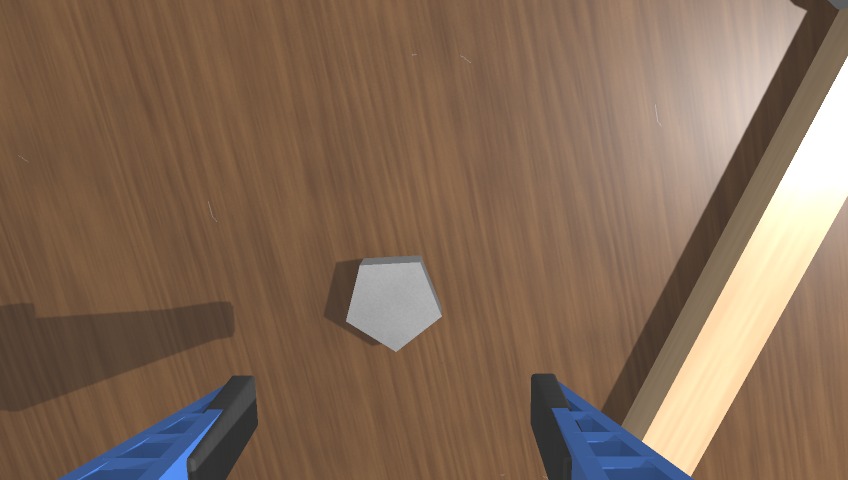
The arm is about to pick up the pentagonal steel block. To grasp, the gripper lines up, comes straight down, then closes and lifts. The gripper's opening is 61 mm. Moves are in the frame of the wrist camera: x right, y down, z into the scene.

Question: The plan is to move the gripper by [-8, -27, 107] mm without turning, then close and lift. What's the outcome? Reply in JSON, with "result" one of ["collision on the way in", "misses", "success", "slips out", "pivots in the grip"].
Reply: {"result": "success"}

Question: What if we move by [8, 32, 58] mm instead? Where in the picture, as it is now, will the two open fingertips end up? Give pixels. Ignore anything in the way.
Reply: [331, 451] and [522, 451]

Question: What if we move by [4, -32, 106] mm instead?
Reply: [340, 250] and [493, 249]

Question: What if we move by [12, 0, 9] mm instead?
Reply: [317, 390] and [573, 388]

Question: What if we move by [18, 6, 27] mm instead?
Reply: [351, 398] and [580, 396]

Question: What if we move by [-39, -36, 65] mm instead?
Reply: [193, 240] and [377, 238]

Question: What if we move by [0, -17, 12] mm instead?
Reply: [270, 318] and [522, 316]

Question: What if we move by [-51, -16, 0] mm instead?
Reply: [30, 331] and [302, 329]
